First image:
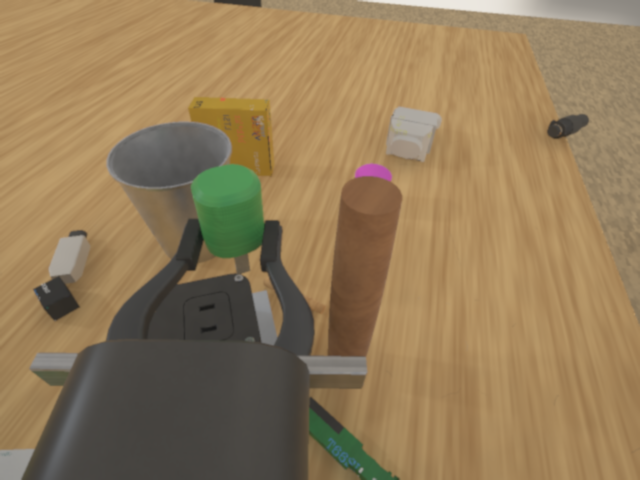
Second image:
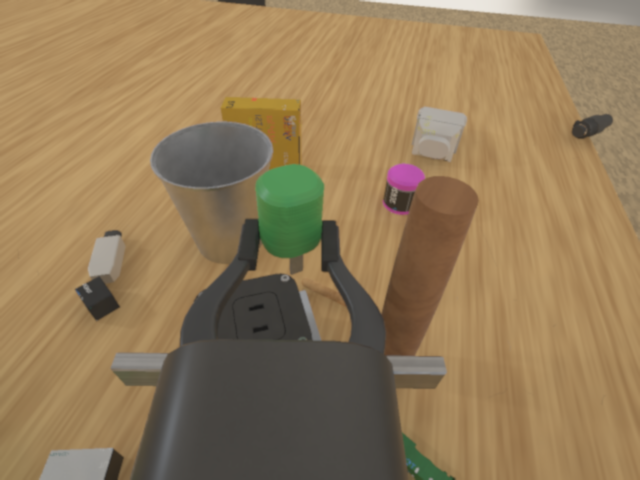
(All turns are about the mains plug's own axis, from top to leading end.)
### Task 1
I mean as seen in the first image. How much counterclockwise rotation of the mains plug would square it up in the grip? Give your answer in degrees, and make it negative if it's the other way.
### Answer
-26
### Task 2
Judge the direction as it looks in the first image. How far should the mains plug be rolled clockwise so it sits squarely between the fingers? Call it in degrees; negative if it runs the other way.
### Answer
+26
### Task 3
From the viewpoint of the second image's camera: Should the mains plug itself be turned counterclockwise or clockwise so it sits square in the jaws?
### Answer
Clockwise
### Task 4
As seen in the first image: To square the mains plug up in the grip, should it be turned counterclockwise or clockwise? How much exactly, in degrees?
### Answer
26 degrees clockwise
